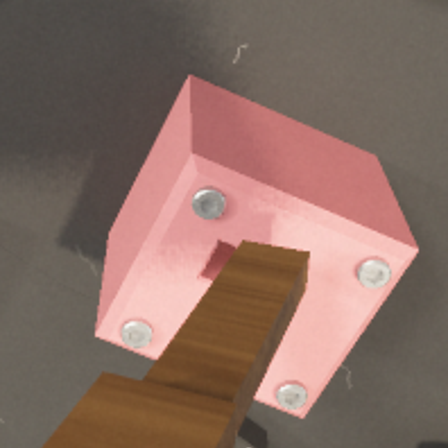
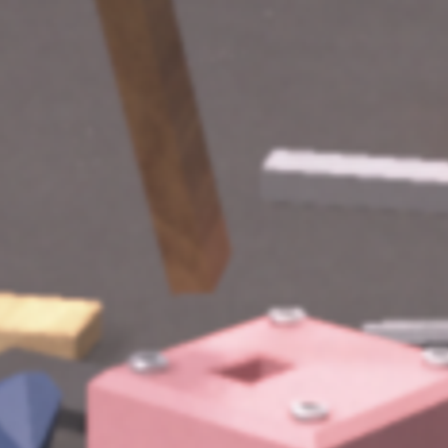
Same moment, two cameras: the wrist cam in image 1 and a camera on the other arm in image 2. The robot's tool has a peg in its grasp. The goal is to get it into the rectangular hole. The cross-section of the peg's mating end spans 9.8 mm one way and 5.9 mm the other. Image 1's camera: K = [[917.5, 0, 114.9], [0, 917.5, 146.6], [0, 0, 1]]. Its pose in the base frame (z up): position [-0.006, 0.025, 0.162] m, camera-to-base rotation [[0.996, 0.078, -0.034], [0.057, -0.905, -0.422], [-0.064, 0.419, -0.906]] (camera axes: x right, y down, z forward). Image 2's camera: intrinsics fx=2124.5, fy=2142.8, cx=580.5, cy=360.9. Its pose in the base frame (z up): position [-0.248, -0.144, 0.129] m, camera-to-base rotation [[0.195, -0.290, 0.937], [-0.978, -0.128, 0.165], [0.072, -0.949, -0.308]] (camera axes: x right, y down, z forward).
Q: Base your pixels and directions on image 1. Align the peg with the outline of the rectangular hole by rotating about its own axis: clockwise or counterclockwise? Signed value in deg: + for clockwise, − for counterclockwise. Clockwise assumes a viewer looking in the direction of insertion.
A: 23.9
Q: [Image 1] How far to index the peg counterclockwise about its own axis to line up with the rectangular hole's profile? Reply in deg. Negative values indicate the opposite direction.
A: -23.9
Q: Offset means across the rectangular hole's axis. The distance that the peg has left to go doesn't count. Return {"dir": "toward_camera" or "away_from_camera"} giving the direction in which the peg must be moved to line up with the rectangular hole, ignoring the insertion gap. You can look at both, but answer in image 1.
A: {"dir": "away_from_camera"}
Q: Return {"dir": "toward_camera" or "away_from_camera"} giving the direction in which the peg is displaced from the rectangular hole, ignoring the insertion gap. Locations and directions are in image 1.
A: {"dir": "toward_camera"}
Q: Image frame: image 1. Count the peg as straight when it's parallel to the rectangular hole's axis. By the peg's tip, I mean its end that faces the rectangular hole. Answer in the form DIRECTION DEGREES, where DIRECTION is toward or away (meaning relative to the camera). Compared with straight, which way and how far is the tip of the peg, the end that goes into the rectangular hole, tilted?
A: away 11.2
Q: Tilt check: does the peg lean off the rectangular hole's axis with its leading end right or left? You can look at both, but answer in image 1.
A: right
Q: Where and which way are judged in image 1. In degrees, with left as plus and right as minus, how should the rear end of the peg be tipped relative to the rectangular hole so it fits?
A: -16.9°
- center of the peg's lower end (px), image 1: (274, 264)
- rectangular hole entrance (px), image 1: (241, 273)
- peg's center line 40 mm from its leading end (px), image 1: (189, 408)
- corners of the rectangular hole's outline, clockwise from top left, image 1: (220, 242), (283, 268), (262, 303), (200, 277)
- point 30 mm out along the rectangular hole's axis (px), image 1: (255, 398)
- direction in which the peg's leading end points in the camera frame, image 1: [0.38, -0.27, 0.89]
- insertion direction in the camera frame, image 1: [0.06, -0.42, 0.91]
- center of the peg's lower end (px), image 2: (202, 273)
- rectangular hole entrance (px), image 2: (255, 367)
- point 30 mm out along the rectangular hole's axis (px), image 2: (261, 147)
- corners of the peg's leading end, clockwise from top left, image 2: (191, 254), (232, 253), (213, 293), (171, 294)
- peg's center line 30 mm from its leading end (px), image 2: (152, 75)
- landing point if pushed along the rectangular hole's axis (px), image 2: (200, 352)
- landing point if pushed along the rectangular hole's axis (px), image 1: (267, 226)
